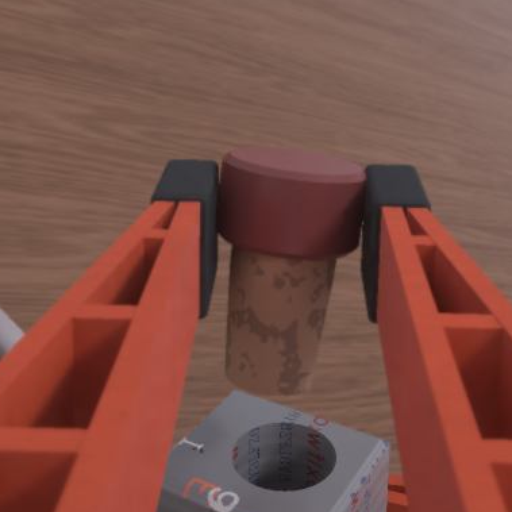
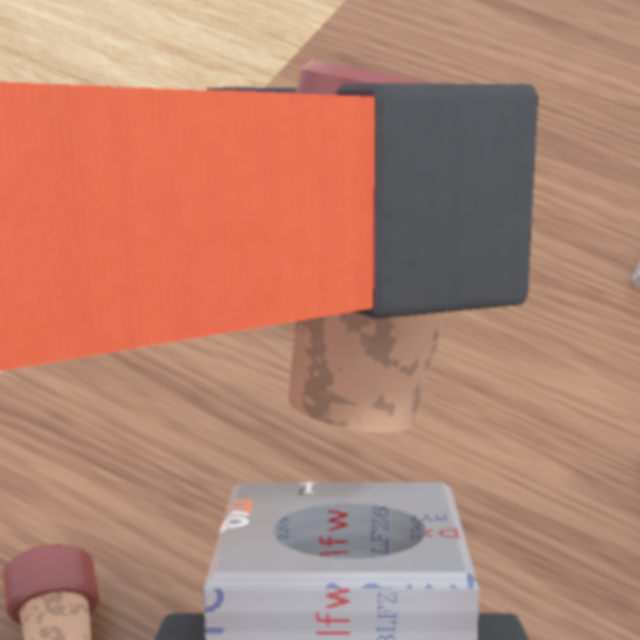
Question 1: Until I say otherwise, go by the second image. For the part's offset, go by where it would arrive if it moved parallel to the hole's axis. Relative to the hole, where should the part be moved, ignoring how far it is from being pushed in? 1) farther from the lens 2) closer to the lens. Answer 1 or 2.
2
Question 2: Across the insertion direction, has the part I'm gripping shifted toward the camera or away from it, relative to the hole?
It has shifted away from the camera.
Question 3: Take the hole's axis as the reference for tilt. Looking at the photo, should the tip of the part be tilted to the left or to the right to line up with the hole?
To the right.
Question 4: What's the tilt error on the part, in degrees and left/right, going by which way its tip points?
11° left
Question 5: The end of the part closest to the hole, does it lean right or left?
It leans left.
